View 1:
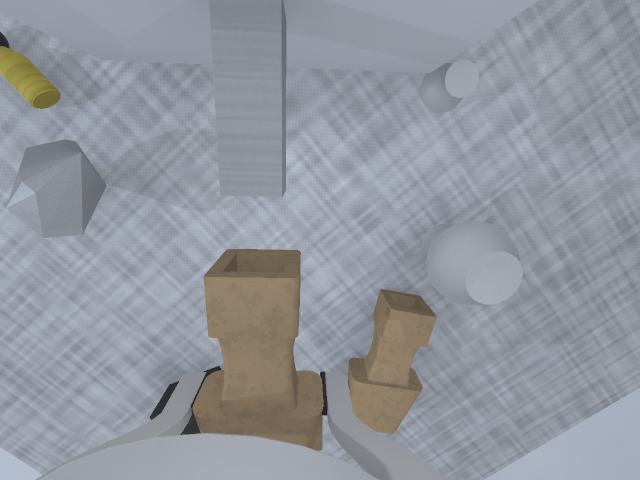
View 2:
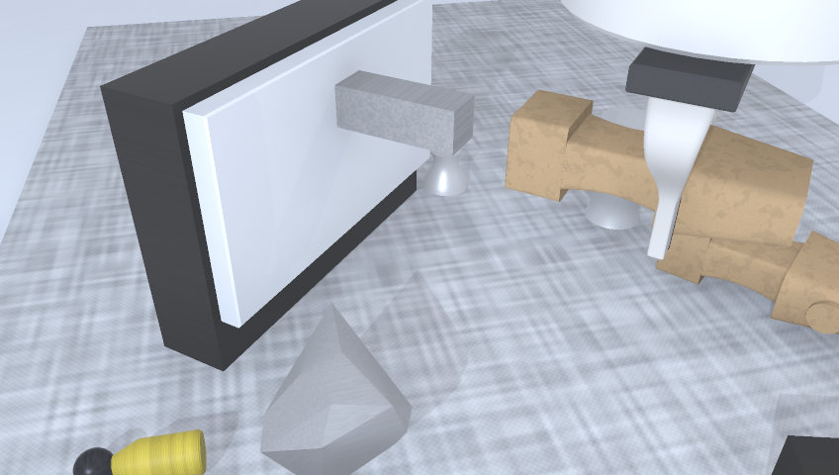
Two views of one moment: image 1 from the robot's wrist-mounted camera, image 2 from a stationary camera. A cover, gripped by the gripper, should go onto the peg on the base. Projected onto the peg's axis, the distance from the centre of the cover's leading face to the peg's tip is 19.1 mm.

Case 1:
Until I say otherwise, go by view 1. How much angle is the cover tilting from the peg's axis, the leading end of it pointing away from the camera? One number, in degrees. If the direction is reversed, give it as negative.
0

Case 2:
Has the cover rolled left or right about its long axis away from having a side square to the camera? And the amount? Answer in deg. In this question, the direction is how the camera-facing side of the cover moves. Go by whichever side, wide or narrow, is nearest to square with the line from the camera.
9° left

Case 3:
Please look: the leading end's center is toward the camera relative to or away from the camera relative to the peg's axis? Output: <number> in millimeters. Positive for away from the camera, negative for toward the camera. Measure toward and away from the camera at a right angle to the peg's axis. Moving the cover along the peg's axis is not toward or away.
0.0
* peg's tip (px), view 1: (256,192)
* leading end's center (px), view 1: (258,261)
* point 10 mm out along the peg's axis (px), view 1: (257,230)
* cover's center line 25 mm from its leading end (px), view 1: (260,339)
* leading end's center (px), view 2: (522,138)
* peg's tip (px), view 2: (463,125)
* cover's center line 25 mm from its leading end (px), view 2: (604,157)
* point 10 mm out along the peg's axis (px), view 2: (493,131)
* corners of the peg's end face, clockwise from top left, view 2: (454,111), (474,94), (472,137), (452,155)
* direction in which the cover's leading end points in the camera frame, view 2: [-0.88, -0.27, 0.39]
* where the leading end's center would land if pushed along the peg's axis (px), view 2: (463,125)
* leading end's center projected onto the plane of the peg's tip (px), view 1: (256,192)
